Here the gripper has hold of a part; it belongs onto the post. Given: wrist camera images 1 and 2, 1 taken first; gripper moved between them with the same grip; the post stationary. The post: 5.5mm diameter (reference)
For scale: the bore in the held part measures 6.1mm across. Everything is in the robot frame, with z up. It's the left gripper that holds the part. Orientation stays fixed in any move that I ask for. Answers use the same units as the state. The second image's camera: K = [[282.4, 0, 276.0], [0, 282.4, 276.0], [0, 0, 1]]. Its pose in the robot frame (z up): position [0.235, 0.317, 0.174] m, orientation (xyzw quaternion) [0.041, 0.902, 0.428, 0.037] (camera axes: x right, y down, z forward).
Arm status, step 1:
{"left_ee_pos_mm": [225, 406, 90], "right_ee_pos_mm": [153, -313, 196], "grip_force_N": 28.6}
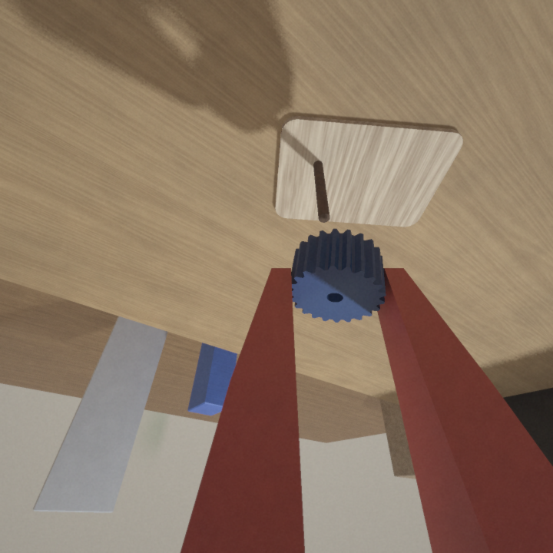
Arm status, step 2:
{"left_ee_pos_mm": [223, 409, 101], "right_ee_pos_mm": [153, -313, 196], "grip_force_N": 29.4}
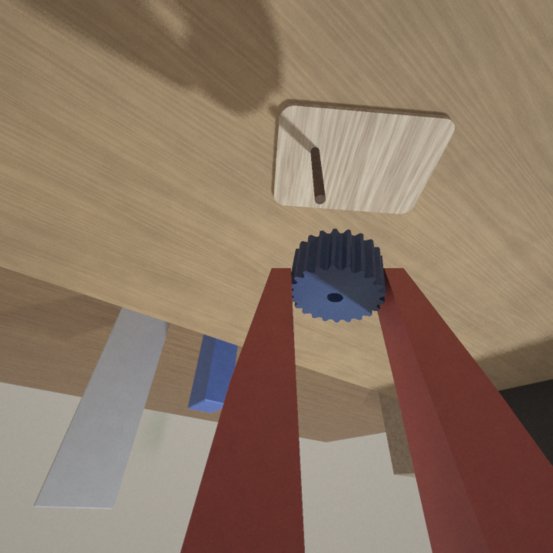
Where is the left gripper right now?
[223, 409, 101]
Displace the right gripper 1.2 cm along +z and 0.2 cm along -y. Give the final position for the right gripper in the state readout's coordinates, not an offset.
[153, -315, 208]
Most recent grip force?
29.4 N
